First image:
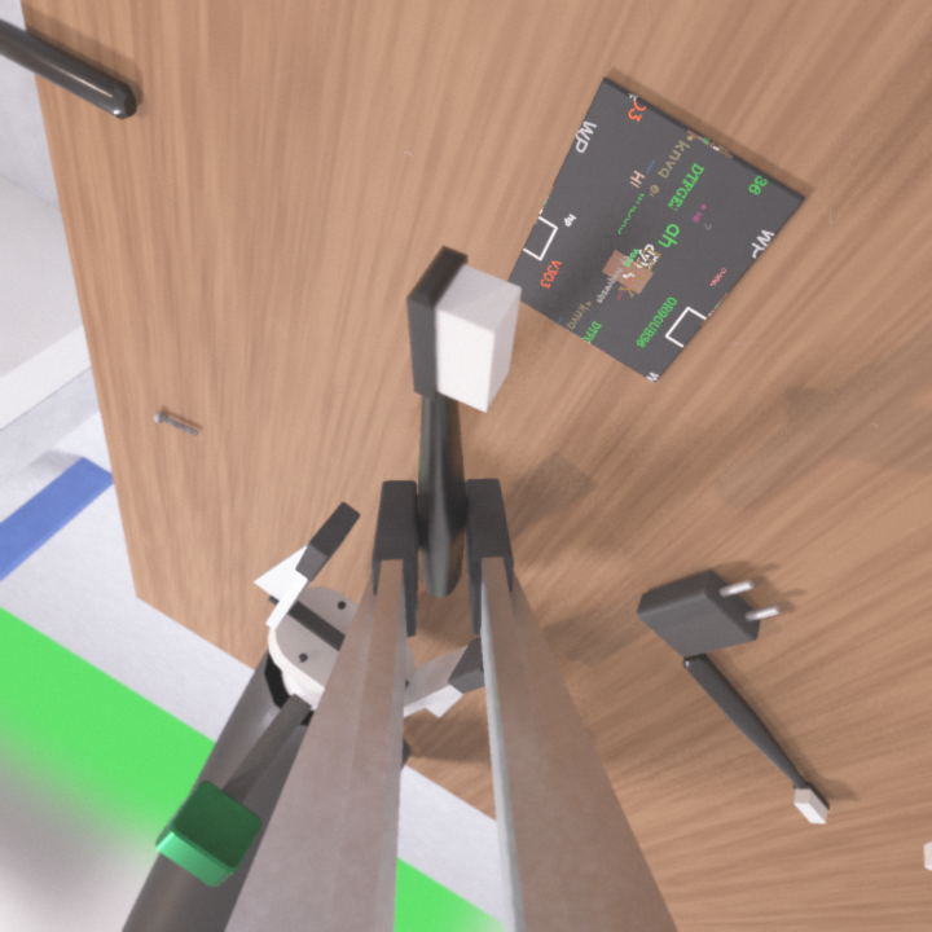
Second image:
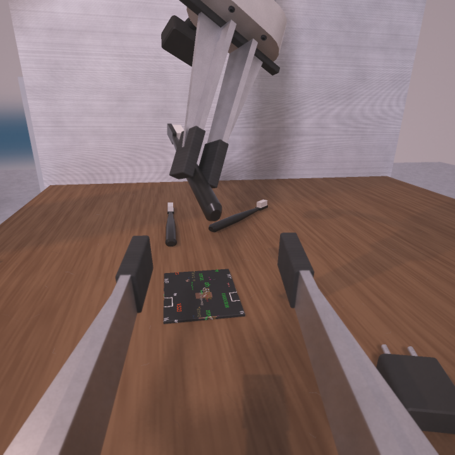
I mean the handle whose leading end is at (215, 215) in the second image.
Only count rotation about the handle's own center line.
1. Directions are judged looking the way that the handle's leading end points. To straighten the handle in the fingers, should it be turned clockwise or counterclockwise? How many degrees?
29 degrees counterclockwise

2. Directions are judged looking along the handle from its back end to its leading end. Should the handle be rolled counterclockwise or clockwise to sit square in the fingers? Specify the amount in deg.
29 degrees counterclockwise

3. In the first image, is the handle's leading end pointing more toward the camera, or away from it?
Away
